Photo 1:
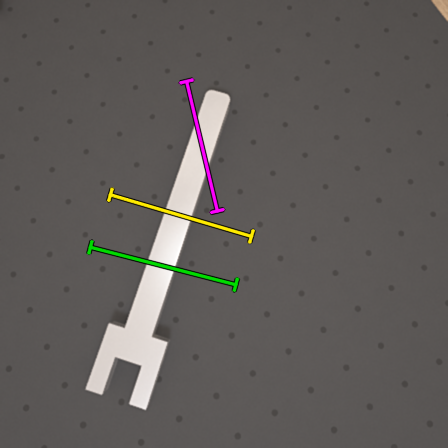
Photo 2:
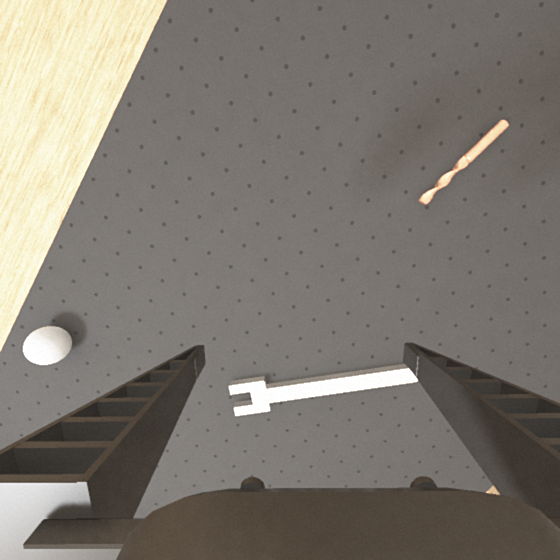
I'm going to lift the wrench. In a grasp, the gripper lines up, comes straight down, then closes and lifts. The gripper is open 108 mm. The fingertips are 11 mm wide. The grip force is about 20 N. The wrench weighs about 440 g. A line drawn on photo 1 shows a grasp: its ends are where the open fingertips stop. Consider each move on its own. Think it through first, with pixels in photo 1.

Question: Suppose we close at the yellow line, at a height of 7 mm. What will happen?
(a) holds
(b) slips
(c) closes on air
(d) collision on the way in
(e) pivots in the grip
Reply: Open fingertips: (110, 194) and (251, 236)
Way in: clear.
The fingers overlap it by 4 mm from their tips.
Width at the pads: 18 mm
Once gripped, the pads press on it head-on.
Weight: about 440 g
Center of mass: (168, 248), 25 mm horizontally from the middle of where it's gripped
The pads can hold that.
Answer: a

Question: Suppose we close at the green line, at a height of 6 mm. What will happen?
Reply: Open fingertips: (90, 247) and (235, 284)
Way in: clear.
The fingers overlap it by 5 mm from their tips.
Width at the pads: 19 mm
Once gripped, the pads press on it head-on.
Weight: about 440 g
Center of mass: (168, 248), 13 mm horizontally from the middle of where it's gripped
The pads can hold that.
Answer: It's held firmly, and lifts cleanly.
